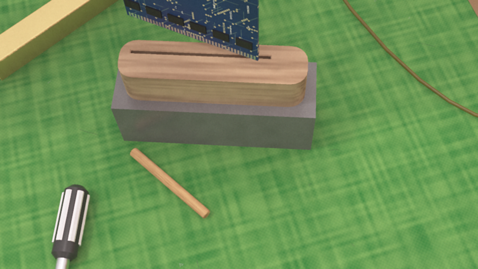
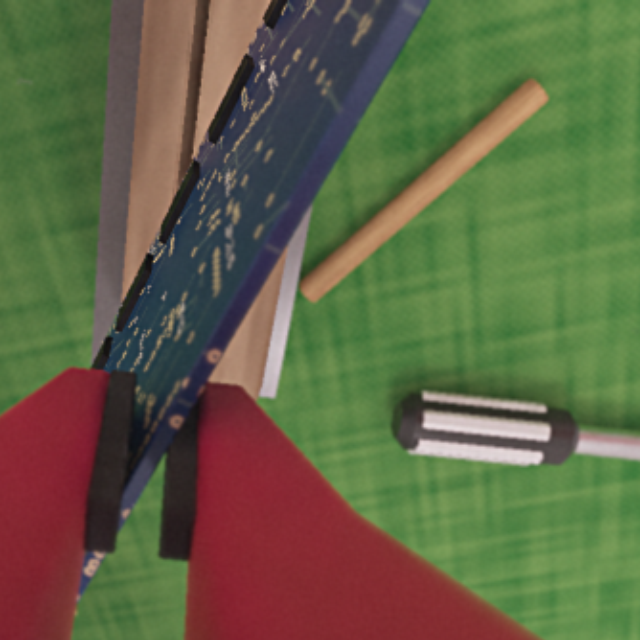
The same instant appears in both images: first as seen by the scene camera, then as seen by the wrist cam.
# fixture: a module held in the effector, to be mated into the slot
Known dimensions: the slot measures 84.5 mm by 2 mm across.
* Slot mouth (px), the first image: (200, 54)
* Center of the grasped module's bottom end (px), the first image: (191, 36)
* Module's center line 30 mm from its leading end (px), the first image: (186, 3)
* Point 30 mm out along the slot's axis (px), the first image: (195, 23)
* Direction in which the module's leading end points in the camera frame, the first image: [0.03, 0.46, 0.89]
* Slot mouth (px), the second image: (186, 160)
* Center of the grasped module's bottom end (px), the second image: (171, 214)
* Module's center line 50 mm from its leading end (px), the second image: (153, 380)
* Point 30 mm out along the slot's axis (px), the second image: (181, 223)
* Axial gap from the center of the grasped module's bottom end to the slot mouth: 15.5 mm
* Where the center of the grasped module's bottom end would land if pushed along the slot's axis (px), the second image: (174, 183)
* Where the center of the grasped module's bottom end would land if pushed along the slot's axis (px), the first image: (194, 51)
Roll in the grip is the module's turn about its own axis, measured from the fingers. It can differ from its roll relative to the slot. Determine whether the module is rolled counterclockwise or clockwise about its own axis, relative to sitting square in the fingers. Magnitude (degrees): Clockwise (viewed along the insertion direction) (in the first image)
Clockwise, 20 deg
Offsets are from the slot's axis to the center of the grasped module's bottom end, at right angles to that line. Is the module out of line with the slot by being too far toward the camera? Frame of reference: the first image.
No
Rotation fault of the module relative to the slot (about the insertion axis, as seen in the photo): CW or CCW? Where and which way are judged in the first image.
CW
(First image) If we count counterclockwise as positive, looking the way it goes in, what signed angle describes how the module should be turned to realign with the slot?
20°
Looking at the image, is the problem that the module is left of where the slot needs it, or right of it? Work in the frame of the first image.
It's left of it.
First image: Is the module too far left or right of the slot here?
left
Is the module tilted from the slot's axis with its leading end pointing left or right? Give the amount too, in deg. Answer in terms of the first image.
0 deg
